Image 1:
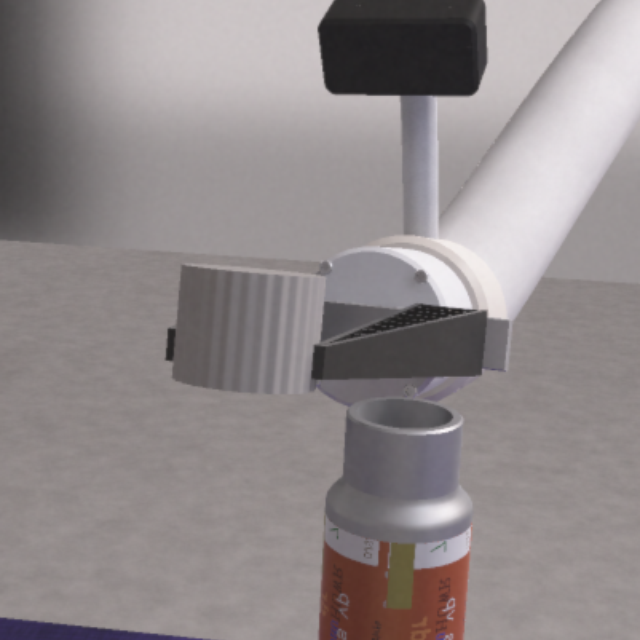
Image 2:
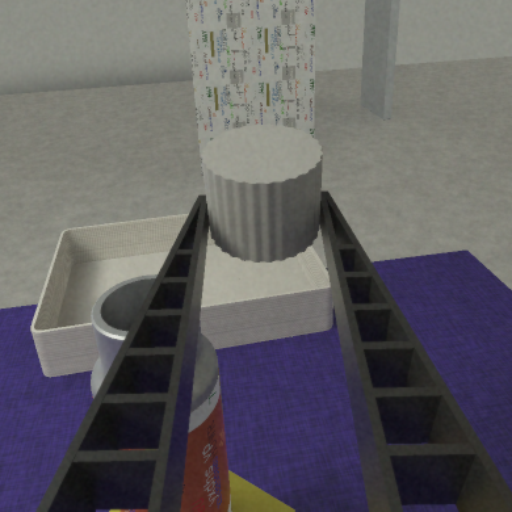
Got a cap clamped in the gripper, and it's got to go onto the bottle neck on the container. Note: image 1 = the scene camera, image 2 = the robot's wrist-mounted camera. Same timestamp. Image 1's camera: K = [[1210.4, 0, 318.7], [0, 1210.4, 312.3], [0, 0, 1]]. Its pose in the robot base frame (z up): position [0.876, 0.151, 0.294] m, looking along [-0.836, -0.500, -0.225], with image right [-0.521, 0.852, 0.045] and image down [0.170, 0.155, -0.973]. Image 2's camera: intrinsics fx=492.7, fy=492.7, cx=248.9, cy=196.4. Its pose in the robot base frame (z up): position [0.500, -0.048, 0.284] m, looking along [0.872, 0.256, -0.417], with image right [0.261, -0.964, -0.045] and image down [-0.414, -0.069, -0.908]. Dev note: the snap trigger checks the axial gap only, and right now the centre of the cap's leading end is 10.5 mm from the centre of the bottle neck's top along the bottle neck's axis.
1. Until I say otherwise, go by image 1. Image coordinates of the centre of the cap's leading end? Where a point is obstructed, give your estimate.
(244, 383)
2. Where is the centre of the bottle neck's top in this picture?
(404, 413)
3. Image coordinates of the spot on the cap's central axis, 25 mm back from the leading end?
(252, 282)
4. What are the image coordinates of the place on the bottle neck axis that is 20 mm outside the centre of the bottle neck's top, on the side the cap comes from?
(409, 339)
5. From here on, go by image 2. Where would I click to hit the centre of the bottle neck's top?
(144, 302)
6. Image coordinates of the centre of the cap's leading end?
(264, 226)
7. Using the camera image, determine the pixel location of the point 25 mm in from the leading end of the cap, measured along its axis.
(262, 160)
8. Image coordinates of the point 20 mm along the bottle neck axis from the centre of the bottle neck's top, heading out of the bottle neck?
(135, 243)
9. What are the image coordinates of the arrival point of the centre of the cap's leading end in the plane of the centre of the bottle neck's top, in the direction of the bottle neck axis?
(265, 253)
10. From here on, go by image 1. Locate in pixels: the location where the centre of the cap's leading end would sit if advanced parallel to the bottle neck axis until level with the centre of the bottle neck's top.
(242, 423)
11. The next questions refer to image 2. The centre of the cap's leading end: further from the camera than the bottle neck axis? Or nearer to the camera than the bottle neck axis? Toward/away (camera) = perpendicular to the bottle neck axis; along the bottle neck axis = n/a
further
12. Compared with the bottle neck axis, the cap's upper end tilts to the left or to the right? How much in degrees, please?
left, 1.2 deg
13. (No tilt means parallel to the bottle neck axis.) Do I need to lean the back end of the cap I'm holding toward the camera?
No.
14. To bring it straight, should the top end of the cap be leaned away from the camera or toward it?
Lean it 9.7 degrees away from the camera.
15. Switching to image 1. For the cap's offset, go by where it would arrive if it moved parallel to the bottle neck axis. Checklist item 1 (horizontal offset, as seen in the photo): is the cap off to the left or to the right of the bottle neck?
Left
